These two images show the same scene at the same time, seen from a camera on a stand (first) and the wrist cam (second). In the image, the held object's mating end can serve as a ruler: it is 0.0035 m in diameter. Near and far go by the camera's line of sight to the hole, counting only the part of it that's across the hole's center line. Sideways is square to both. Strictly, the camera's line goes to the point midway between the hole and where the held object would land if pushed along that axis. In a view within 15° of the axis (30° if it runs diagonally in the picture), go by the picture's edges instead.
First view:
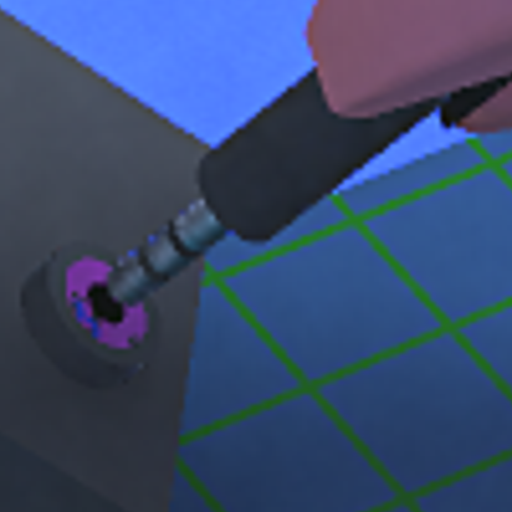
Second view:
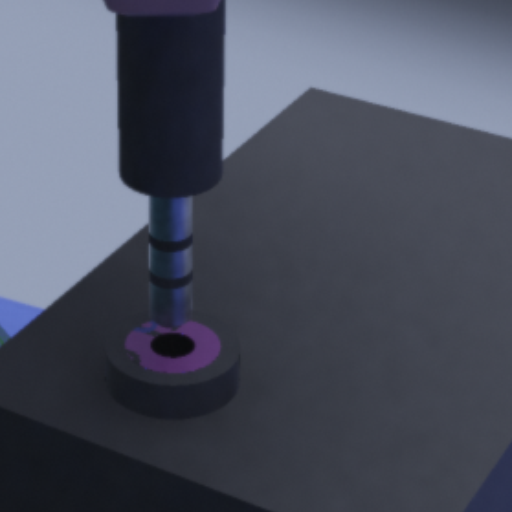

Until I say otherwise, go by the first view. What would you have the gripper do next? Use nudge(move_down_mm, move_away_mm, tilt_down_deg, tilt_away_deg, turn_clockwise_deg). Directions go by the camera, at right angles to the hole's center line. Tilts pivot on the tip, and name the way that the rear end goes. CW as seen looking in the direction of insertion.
nudge(0.1, 0.6, -1, 0, 0)

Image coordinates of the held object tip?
(118, 290)

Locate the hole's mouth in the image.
(105, 303)

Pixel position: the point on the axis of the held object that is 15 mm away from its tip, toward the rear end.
(247, 189)

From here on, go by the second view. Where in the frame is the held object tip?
(170, 319)

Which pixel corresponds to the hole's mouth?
(172, 345)

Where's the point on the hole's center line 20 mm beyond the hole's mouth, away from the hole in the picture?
(176, 130)

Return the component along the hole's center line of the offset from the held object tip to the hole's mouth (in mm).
2.2

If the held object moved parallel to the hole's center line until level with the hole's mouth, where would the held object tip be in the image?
(170, 341)

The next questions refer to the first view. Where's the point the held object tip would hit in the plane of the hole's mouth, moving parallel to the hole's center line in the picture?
(101, 305)
